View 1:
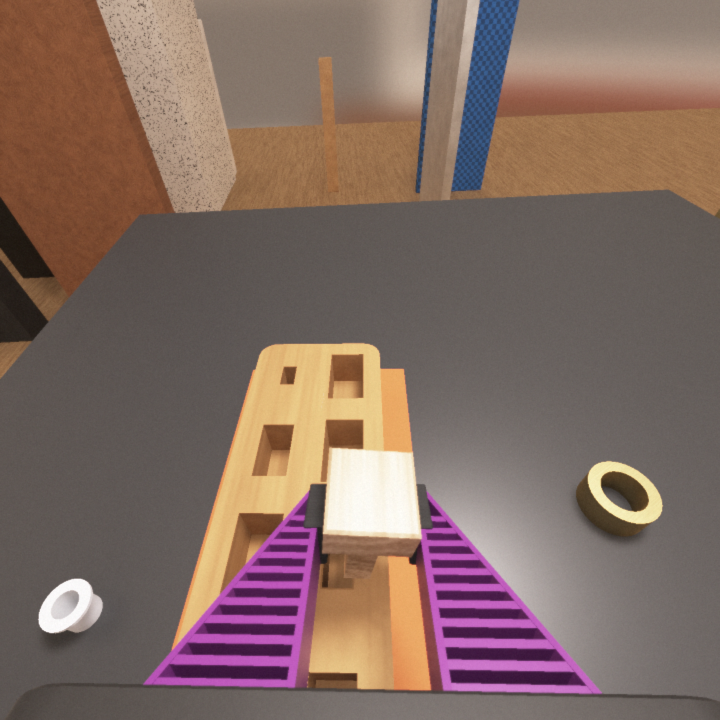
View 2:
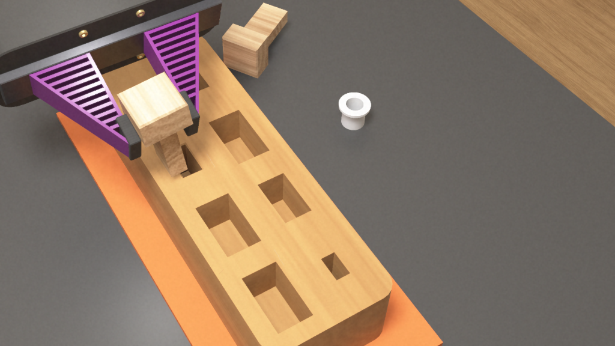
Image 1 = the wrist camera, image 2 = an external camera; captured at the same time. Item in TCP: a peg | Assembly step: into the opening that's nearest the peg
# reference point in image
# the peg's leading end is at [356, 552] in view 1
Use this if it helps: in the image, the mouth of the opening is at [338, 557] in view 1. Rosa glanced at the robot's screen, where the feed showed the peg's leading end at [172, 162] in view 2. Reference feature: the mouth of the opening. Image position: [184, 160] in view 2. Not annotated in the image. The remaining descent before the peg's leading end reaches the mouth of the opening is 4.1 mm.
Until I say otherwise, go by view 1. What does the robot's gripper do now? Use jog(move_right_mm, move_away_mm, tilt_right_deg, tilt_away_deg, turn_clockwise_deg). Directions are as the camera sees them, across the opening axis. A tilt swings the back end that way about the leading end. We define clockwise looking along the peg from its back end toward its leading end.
jog(-8.1, 0.3, -6, 1, 0)
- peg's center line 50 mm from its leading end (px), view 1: [369, 499]
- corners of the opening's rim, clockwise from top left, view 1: [325, 530], [353, 530], [352, 587], [321, 587]
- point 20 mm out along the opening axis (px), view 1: [335, 540]
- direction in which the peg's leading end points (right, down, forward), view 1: [-0.08, 0.70, 0.71]
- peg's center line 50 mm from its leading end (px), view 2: [154, 108]
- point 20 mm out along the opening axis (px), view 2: [181, 138]
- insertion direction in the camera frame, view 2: [-0.03, 0.62, 0.78]
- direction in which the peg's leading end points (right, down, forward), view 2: [0.06, 0.58, 0.82]
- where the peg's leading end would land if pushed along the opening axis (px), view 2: [172, 166]
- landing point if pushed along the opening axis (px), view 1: [357, 555]
